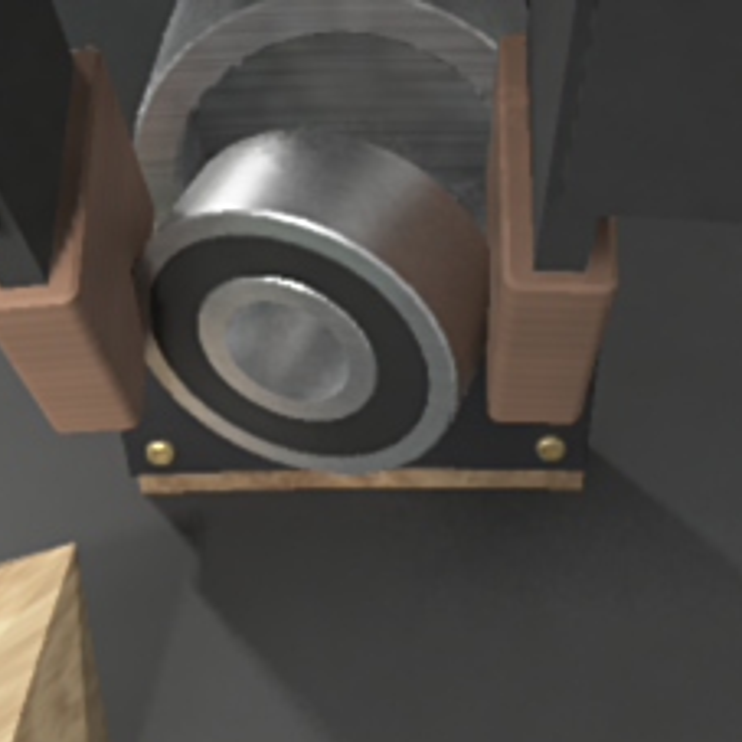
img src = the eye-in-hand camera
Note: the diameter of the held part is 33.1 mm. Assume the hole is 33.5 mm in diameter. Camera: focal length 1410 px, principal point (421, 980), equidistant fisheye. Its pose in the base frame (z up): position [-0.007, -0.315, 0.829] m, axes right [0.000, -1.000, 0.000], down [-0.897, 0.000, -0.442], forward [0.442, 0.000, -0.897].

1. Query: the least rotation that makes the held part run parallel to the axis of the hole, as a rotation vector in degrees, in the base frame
[0, 5, 20]
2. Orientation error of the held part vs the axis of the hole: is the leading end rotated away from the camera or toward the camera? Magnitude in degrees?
7.1° toward
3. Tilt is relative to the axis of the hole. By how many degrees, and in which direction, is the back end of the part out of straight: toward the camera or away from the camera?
7.1°, away from the camera
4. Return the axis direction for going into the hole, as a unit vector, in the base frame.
[1.00, 0.00, 0.00]
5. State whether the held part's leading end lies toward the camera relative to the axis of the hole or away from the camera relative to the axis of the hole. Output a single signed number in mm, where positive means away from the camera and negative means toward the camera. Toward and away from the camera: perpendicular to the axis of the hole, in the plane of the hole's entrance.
3
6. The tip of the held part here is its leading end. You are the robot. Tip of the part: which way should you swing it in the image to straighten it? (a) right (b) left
b
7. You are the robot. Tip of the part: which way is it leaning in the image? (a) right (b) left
a
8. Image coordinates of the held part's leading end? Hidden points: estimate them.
(339, 267)
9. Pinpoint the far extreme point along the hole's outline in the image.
(333, 300)
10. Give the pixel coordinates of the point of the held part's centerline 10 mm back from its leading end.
(298, 331)
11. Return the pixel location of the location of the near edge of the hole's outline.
(353, 36)
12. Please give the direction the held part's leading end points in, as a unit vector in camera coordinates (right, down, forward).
[0.34, -0.88, 0.34]
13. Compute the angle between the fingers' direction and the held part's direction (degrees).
70.2
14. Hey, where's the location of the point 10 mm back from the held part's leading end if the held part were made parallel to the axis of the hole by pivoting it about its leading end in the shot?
(334, 327)
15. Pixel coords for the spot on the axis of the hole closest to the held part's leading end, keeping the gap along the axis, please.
(336, 246)
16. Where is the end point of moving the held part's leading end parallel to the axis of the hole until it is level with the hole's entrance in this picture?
(344, 196)
